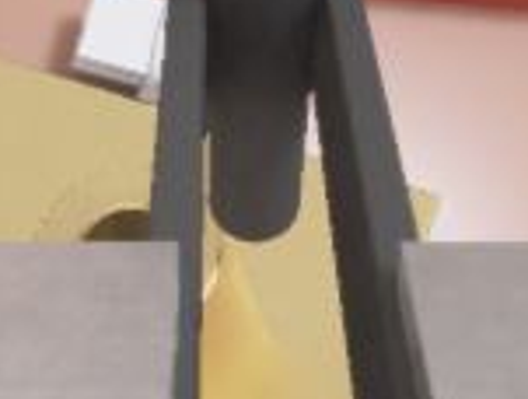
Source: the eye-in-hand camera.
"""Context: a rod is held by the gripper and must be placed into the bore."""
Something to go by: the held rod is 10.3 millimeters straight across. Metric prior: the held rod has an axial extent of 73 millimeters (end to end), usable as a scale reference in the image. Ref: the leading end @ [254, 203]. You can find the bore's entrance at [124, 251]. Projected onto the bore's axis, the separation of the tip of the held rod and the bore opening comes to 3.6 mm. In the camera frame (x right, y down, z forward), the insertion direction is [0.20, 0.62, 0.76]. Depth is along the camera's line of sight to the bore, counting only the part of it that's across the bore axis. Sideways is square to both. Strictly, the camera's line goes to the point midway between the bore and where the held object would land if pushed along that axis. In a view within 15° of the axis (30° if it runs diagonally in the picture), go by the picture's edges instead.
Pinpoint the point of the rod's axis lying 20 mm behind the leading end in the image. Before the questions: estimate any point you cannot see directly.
[257, 109]
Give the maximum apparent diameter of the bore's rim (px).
100
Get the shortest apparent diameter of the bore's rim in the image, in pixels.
86
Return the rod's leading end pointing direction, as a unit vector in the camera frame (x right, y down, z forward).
[0.01, 0.63, 0.77]
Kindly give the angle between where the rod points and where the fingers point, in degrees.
61
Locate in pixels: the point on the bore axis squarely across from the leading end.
[116, 237]
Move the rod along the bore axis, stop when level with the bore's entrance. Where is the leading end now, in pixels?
[259, 218]
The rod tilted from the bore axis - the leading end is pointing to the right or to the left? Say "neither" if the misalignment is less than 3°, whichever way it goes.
Left
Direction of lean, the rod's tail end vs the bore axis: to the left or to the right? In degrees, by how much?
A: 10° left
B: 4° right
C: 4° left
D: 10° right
D
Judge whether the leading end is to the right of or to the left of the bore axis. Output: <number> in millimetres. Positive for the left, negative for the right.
-15.5
